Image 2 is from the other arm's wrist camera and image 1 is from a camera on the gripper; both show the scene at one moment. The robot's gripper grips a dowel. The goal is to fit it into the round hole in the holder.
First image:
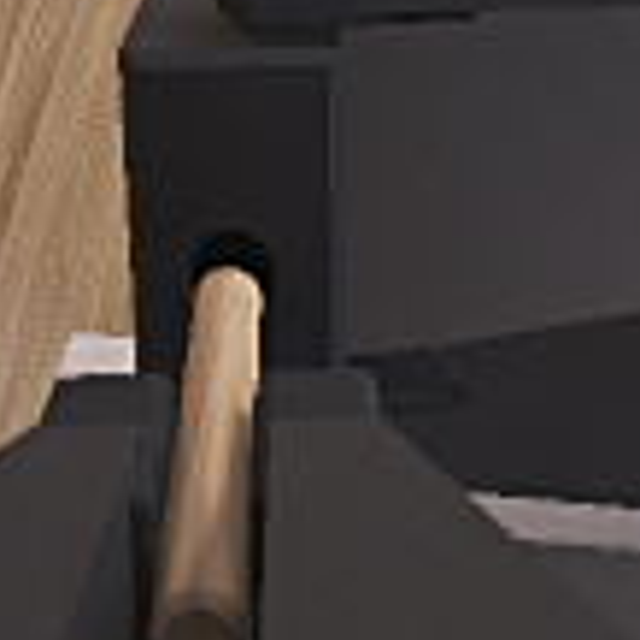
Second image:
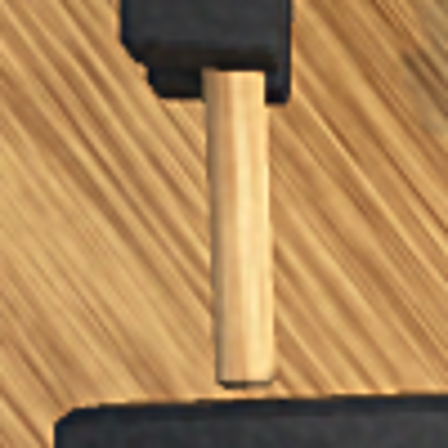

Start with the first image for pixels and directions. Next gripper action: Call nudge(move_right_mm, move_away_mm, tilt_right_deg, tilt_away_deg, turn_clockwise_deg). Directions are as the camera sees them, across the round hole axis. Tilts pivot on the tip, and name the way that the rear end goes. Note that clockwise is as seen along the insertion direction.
nudge(0.0, -1.7, 0, 0, 0)

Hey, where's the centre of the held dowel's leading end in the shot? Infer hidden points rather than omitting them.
[228, 295]

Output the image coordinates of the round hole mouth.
[230, 274]

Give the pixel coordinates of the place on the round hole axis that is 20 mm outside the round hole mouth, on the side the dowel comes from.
[223, 353]

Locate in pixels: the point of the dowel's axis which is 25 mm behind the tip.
[219, 400]

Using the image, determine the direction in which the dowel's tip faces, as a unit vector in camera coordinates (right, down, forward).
[-0.07, -0.35, 0.93]

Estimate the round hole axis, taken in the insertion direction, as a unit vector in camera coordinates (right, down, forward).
[-0.07, -0.35, 0.93]

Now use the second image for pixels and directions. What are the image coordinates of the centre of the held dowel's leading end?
[246, 388]

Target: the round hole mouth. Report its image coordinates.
[262, 399]

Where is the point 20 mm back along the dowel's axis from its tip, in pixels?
[238, 191]

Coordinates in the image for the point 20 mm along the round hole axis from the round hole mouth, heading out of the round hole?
[255, 203]

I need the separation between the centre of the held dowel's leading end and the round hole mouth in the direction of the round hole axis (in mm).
1 mm

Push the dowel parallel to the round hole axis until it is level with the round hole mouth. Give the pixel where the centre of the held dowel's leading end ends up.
[246, 400]

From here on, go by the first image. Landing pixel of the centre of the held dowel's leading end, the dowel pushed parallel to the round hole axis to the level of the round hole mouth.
[228, 291]

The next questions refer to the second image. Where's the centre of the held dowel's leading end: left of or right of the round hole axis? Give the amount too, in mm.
left, 2 mm

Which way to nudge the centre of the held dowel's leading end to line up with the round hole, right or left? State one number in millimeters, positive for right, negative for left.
2

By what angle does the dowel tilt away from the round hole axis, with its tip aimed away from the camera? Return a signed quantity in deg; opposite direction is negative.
0

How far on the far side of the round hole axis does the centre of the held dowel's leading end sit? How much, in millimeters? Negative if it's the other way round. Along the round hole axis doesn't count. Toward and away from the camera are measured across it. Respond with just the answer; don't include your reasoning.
0

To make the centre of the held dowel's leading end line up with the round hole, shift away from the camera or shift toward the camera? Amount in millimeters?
0 mm
